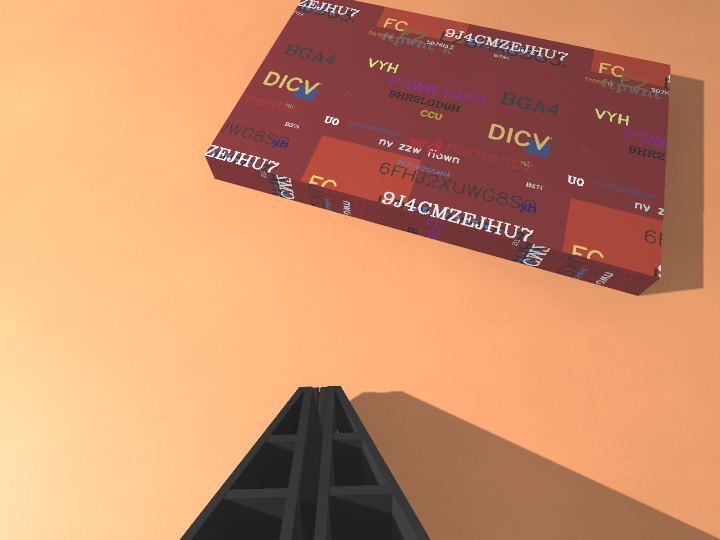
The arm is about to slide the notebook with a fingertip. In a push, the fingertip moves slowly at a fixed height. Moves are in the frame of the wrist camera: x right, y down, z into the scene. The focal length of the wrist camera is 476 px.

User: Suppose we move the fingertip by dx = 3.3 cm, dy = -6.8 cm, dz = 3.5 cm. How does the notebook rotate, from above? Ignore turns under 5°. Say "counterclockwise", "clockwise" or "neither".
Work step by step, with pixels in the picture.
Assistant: The push goes from (321, 406) to (428, 173).
In the picture, it goes mostly up.
The center of mass is at (447, 120).
The push's line passes through the center of mass.
Pushing up, through the center of mass, slides it with almost no turn.
Answer: neither

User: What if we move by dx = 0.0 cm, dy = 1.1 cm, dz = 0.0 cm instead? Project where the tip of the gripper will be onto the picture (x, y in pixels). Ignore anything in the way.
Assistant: (321, 449)

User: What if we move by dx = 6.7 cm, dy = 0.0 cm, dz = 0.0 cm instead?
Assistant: (579, 406)
